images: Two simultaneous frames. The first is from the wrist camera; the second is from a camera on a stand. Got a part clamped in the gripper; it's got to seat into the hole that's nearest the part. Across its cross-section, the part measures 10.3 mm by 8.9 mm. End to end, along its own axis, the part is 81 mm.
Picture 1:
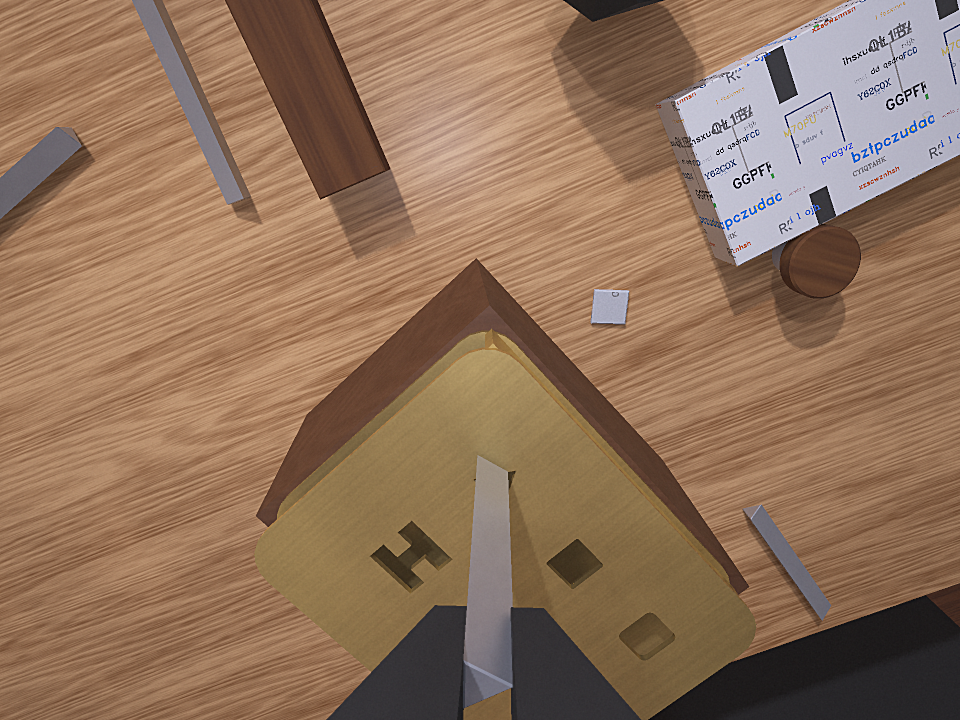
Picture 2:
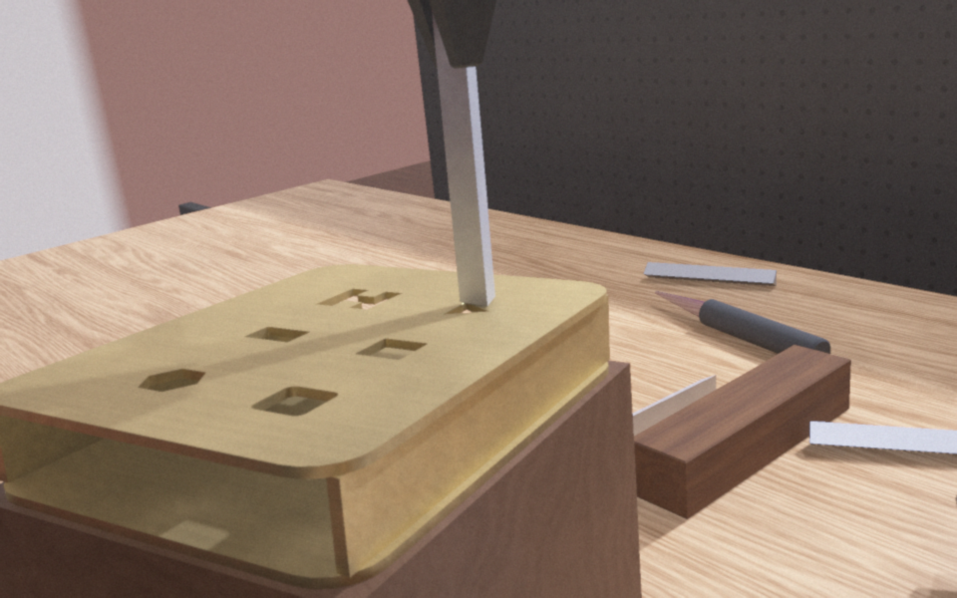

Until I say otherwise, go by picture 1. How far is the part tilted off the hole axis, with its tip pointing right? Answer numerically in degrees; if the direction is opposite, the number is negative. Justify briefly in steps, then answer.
Tip at (487, 470)
50 mm back along its center line: (484, 575)
If it were straight, that would be at (489, 571)
The difference has a component of 5.7 px left
At about 4.64 px/mm, that's 5.7 / 4.64 = 1.2 mm
Its tail end leans asin(1.2 / 50) = 1° that way, so its tip points right
Answer: 1
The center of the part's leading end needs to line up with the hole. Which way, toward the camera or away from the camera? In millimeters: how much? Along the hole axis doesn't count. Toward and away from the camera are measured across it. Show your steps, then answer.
Picture 1: tip at (487, 470), hole at (497, 486)
Picture 2: tip at (481, 302), hole at (466, 308)
Let g be the gap along the axis, d the offset away from picture 1's camera, and s the offset to the right in picture 1
s ≈ -2.7 mm
In picture 1 it looks -4.6 mm out along the axis: 0.45 g + 0.89 d + 0.01 s = -4.6
In picture 2 it looks 1.5 mm out along the axis: 0.96 g - 0.09 d - 0.26 s = 1.5
Solving: g = 0.3 mm, d = -5.3 mm
Answer: Away, 5.3 mm
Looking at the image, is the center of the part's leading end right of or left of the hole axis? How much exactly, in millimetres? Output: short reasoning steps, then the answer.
Tip at (487, 470), hole at (497, 486)
Gap along the axis ≈ 0.3 mm
Pushed straight in, it lands at (487, 470)
Its miss has a component of 9.2 px left
Scale that way ≈ 3.42 px/mm
Offset = 9.2 / 3.42 = 2.7 mm
Answer: Left, 2.7 mm
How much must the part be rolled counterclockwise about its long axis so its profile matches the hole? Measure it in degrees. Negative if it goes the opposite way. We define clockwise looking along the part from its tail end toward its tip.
43
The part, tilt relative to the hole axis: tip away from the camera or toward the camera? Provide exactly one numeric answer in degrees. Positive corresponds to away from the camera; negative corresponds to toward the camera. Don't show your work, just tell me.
-1
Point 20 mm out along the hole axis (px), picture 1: (499, 521)
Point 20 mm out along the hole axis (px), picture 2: (461, 235)
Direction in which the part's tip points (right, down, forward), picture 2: [0.09, 0.96, 0.25]
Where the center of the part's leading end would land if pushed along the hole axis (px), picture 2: (481, 303)
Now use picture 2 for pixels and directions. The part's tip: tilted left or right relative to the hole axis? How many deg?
Right, 2°
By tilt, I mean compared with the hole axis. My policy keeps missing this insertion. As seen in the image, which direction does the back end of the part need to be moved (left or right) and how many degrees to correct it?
Right, 2 degrees
